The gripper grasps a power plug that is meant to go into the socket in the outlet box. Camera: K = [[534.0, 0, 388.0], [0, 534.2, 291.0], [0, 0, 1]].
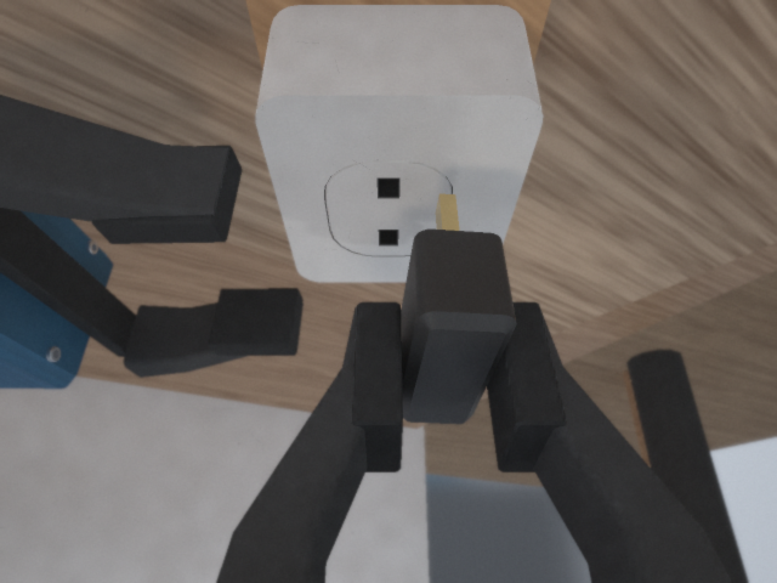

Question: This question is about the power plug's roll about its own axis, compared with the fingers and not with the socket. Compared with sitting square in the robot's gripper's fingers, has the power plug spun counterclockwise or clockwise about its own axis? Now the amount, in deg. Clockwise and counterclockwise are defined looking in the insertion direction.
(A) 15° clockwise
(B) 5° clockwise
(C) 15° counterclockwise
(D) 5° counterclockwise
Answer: B

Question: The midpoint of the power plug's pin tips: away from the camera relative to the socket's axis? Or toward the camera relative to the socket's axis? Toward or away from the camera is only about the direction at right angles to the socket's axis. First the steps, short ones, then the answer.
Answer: Tip at (438,233), socket at (388,214)
Gap along the axis ≈ 8.2 mm
Pushed straight in, it lands at (436,208)
Its miss has a component of 4.3 px toward the camera
Scale that way ≈ 2.27 px/mm
Offset = 4.3 / 2.27 = 1.9 mm
=> Toward

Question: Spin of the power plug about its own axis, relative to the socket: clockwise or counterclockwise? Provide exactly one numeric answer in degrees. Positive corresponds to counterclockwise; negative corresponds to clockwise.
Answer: -5

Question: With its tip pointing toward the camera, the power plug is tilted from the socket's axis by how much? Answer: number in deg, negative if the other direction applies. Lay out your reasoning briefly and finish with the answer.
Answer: If it were straight, the power plug would be seen about 55° from end-on
It's seen about 46° from end-on
Its rear end leans 55 - 46 = 9° toward the camera, so its tip points away from the camera
=> -9

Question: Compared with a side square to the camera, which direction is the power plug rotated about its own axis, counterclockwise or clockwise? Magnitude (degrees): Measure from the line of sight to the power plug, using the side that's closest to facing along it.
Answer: Clockwise, 12°

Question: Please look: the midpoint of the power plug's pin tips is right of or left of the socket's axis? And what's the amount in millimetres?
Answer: Right, 13.2 mm

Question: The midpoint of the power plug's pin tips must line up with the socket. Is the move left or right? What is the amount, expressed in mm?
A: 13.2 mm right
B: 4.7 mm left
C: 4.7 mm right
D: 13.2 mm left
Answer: D
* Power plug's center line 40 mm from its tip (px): (448,365)
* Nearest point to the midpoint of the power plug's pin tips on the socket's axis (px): (388,239)
